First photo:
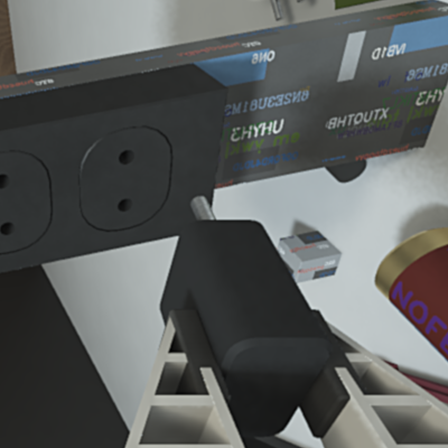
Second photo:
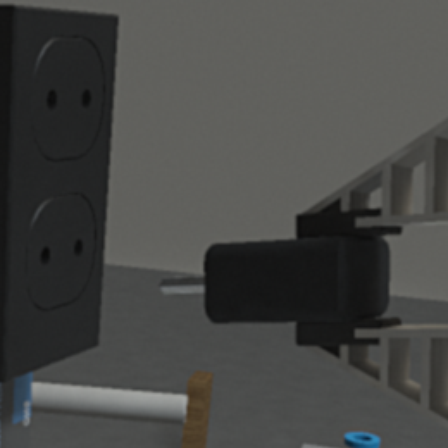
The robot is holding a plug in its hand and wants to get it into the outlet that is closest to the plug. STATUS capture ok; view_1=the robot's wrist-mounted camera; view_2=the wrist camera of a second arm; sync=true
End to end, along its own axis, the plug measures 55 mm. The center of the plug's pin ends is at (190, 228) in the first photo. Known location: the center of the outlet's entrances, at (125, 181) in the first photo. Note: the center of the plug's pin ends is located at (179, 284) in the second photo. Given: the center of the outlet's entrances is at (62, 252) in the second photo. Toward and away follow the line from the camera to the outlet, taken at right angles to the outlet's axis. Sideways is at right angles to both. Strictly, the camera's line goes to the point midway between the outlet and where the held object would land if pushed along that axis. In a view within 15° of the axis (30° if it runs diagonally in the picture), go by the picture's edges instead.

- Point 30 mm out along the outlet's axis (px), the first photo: (163, 232)
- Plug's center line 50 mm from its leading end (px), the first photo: (253, 376)
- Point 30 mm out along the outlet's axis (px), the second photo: (154, 266)
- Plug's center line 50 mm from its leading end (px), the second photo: (349, 278)
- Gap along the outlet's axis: 3.60 cm
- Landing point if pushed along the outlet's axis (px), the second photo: (69, 267)
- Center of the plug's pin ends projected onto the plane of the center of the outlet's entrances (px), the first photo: (140, 167)
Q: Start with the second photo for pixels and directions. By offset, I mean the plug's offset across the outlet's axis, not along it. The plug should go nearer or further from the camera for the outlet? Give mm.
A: Nearer, 5.4 mm.
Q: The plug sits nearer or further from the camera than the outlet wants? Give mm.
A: Further, 5.4 mm.
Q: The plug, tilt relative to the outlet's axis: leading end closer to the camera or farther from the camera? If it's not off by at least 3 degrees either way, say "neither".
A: Farther
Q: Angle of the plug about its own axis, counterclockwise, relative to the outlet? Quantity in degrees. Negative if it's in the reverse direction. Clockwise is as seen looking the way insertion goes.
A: -6
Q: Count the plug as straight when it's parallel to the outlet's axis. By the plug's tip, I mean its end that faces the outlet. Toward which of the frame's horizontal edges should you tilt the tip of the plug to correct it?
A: Toward the top edge
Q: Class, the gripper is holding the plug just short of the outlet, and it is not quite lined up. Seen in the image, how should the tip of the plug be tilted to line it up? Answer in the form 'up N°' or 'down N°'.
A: up 9°
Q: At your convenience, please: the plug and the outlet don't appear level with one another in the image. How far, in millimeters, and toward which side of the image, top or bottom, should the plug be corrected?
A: Toward the top, 4.0 mm
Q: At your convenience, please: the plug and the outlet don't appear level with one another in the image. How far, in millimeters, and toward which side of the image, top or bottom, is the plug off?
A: Toward the bottom, 4.0 mm
